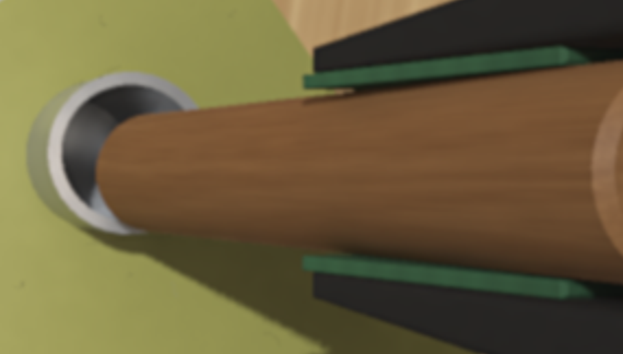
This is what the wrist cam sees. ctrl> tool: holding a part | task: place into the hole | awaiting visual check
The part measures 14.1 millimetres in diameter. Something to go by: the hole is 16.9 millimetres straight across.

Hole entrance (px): (130, 152)
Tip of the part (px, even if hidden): (150, 173)
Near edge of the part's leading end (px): (99, 176)
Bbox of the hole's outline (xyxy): [60, 84, 199, 221]
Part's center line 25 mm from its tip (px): (284, 172)
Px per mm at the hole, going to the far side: 8.3
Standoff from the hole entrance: 2.6 mm
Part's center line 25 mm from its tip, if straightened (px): (254, 169)
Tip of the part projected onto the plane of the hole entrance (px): (141, 173)
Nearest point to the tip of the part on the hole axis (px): (138, 152)
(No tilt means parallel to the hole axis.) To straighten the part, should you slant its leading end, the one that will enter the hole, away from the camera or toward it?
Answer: away
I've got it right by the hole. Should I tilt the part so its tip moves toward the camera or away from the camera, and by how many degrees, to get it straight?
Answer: Tip away from the camera, 7°
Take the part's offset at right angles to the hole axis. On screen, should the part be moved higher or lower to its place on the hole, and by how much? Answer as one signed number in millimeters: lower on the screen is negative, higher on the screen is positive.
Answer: +2.6 mm
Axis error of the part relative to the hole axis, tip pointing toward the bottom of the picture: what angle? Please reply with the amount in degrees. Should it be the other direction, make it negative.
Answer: -1
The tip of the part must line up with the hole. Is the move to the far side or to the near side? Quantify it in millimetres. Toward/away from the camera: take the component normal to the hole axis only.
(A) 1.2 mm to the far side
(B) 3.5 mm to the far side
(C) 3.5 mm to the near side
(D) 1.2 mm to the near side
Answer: D
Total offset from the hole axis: 2.9 mm
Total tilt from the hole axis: 7°
